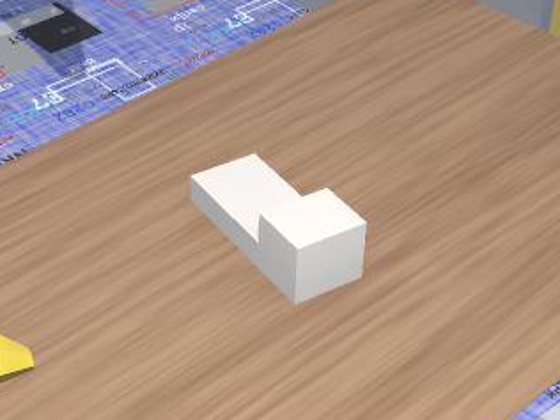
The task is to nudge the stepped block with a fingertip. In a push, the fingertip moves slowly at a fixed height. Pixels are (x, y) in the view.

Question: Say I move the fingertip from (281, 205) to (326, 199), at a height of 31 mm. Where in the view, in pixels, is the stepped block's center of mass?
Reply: (284, 227)

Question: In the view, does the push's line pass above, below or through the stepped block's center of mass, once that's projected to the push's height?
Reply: Through it

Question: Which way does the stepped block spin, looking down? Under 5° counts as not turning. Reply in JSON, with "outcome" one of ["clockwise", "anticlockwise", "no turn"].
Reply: {"outcome": "no turn"}
